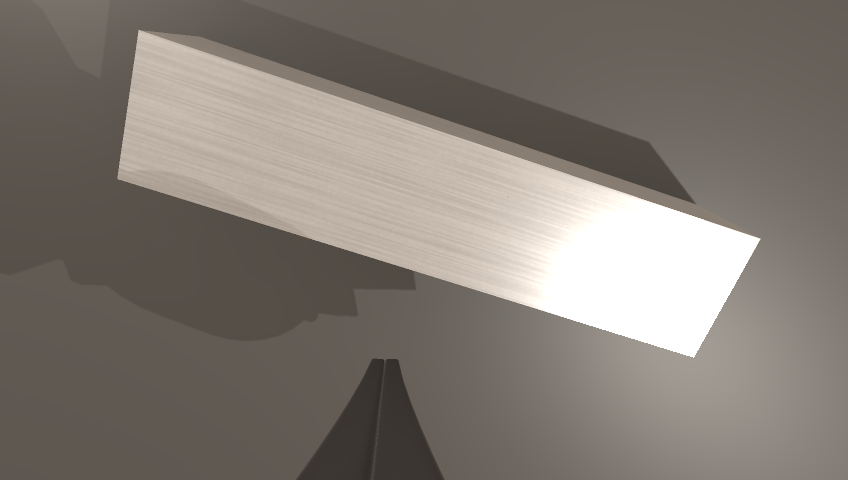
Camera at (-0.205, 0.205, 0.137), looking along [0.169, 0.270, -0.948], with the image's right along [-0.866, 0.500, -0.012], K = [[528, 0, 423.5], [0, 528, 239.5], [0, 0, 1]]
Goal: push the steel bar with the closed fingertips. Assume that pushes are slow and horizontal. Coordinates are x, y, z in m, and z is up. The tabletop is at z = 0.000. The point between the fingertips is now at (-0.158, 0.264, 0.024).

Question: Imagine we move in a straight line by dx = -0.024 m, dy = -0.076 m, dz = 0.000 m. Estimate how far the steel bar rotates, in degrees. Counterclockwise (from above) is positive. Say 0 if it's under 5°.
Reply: -30

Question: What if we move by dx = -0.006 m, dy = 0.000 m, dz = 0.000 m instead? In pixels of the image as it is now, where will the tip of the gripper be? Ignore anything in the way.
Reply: (407, 365)

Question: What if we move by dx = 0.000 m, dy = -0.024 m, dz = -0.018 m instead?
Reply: (344, 272)

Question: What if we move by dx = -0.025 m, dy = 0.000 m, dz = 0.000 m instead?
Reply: (475, 333)

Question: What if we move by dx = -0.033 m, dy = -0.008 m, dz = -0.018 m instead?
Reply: (482, 262)
